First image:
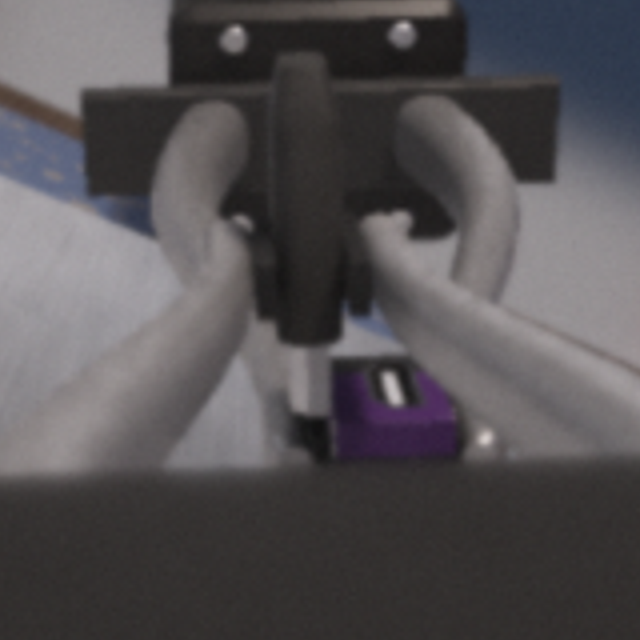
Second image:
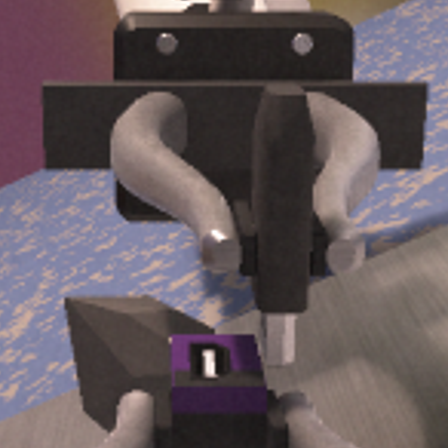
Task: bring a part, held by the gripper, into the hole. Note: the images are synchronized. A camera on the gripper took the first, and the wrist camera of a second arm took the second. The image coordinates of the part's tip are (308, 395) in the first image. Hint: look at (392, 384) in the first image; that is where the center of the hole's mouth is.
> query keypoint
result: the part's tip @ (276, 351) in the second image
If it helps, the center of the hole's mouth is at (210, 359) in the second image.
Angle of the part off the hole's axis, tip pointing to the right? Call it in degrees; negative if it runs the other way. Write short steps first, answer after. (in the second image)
Tip at (276, 351)
30 mm back along its center line: (282, 164)
If it were straight, that would be at (282, 164)
The difference has a component of 0.0 px to the left
At about 6.65 px/mm, that's 0.0 / 6.65 = 0.0 mm
Its back end leans asin(0.0 / 30) = 0° that way
=> 0
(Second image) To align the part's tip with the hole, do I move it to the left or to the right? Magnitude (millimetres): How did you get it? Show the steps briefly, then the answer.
Tip at (276, 351), hole at (210, 359)
Gap along the axis ≈ 0.1 mm
Pushed straight in, it lands at (276, 352)
Its miss has a component of 65.8 px to the right
Scale that way ≈ 6.33 px/mm
Offset = 65.8 / 6.33 = 10.4 mm
=> left, 10.4 mm
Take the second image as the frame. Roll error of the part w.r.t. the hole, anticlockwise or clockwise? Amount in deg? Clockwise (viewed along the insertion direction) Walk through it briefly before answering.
Across its tip, its midline runs from (262, 351) to (290, 351)
Matched to the hole, that would run from (262, 351) to (290, 351)
So it's rolled about 0°
=> 0 deg
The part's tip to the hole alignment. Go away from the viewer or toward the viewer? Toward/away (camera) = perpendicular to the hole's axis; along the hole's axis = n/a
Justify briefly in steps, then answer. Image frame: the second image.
The second image: tip at (276, 351), hole at (210, 359)
The first image: tip at (308, 395), hole at (392, 384)
Let g be the gap along the axis, d the offset away from the second image's camera, and s the offset to the right in the second image
s ≈ 10.4 mm
In the second image it looks 1.5 mm out along the axis: 0.94 g + 0.35 d - 0.01 s = 1.5
In the first image it looks -1.4 mm out along the axis: 0.94 g - 0.35 d - 0.01 s = -1.4
Solving: g = 0.2 mm, d = 4.1 mm
=> toward
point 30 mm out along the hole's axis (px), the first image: (390, 147)
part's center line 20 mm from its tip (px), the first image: (305, 236)
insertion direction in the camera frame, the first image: [0.03, 0.98, 0.20]
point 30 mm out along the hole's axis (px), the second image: (212, 170)
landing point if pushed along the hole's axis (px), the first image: (308, 396)
